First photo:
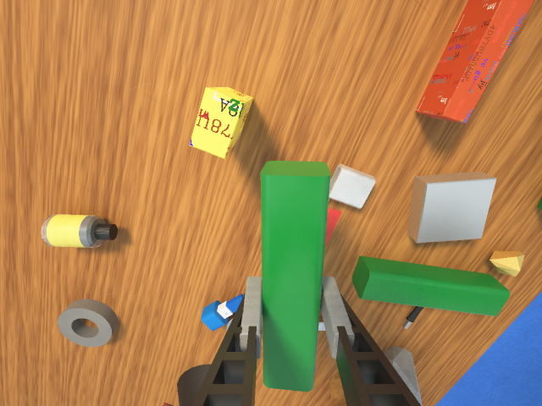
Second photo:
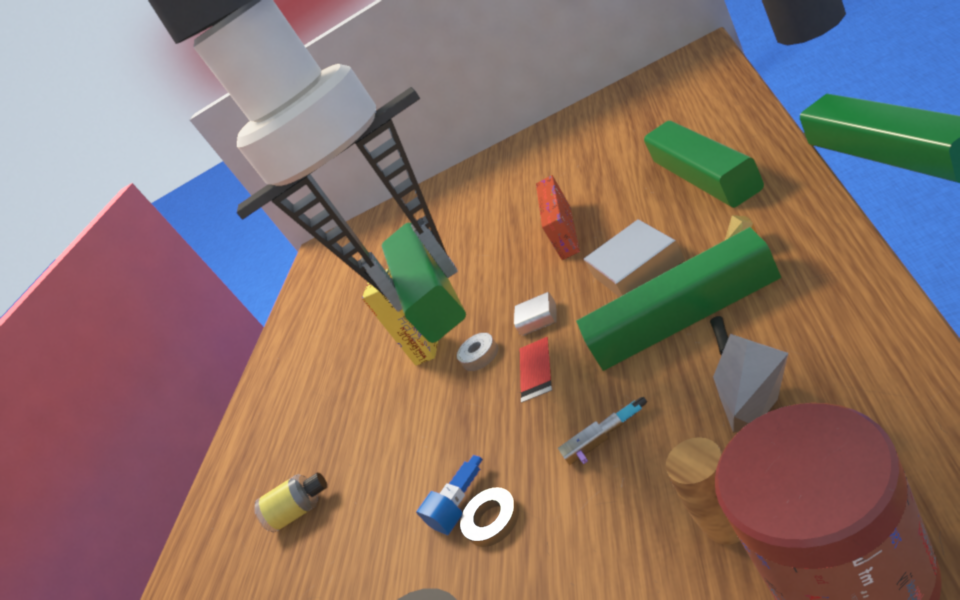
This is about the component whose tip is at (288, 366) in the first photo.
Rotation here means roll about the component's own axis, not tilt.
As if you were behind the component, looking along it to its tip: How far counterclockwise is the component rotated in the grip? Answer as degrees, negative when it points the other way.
-6
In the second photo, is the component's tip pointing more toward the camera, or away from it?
Toward
